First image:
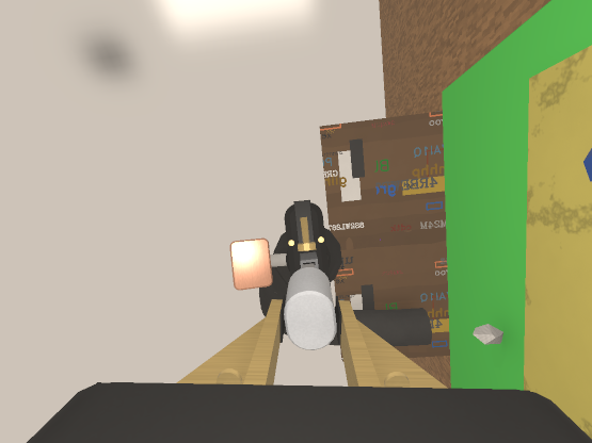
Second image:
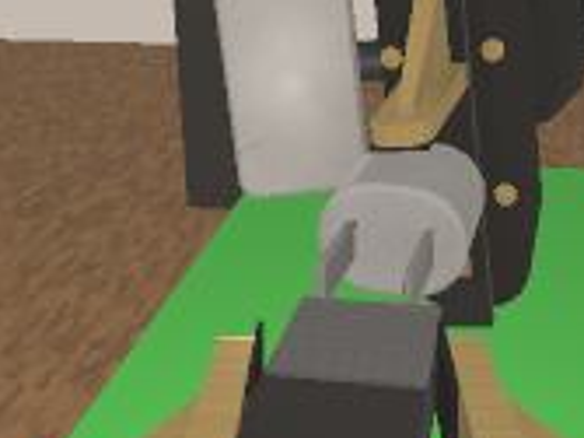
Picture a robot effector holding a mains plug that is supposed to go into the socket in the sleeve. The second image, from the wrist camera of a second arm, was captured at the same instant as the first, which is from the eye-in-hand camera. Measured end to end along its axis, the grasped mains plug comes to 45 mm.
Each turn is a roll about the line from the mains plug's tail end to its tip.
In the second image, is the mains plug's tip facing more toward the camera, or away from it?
toward
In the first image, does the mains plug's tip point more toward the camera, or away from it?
away
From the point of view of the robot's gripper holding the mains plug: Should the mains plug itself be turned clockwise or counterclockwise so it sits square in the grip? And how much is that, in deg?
clockwise, 8°
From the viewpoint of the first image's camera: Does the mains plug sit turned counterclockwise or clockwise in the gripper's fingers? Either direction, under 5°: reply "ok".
counterclockwise
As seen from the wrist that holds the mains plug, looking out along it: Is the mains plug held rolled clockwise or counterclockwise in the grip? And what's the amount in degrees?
counterclockwise, 8°
